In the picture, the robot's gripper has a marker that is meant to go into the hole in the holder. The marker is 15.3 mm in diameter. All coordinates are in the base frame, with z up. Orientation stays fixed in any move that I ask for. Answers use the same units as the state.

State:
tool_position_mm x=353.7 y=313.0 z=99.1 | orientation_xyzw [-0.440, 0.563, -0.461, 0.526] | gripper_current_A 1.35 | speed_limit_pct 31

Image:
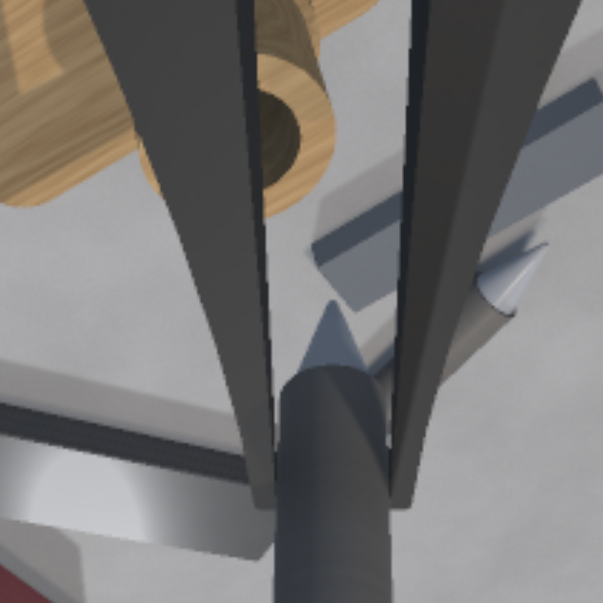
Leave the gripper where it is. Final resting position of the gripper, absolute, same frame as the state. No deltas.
x=353.7 y=313.0 z=99.1
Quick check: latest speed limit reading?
31%
